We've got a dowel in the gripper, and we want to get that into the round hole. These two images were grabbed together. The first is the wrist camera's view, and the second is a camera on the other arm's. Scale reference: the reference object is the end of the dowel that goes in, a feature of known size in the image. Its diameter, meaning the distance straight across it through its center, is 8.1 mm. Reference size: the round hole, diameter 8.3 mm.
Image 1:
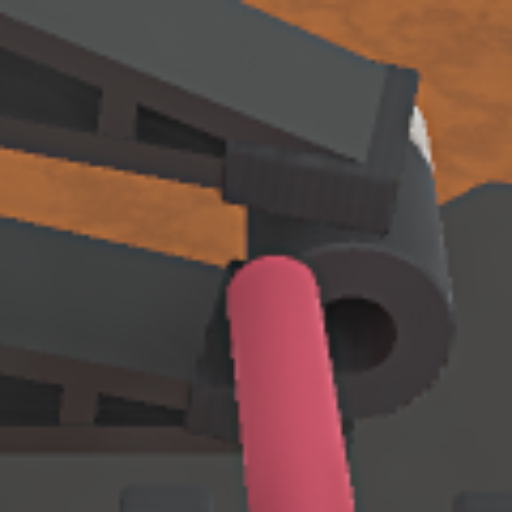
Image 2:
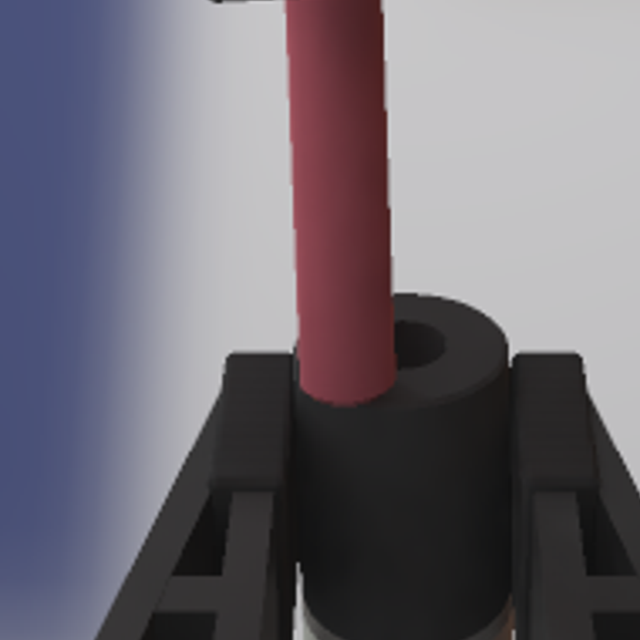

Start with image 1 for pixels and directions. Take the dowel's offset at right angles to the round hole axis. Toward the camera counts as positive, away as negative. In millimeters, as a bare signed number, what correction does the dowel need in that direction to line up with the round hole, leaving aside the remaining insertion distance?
-6

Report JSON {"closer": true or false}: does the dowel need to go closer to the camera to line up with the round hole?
{"closer": false}

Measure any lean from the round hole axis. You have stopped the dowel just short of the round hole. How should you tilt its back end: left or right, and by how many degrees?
Left, 4°
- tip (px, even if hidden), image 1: (271, 290)
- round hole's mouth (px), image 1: (351, 335)
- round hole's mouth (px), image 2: (400, 344)
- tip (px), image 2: (348, 386)
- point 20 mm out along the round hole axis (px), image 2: (395, 130)
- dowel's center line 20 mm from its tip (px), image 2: (339, 155)
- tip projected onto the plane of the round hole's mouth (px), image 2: (348, 394)
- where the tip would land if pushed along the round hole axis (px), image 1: (271, 285)

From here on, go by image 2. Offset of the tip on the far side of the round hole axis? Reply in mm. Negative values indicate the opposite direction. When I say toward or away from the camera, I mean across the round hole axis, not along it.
-8

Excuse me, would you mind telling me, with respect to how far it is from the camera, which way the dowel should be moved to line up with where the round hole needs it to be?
Farther from the camera

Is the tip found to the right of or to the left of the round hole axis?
left

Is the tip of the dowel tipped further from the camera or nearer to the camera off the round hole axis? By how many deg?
nearer, 4°

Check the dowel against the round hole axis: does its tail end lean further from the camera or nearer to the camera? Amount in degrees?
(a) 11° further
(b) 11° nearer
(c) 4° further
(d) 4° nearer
c
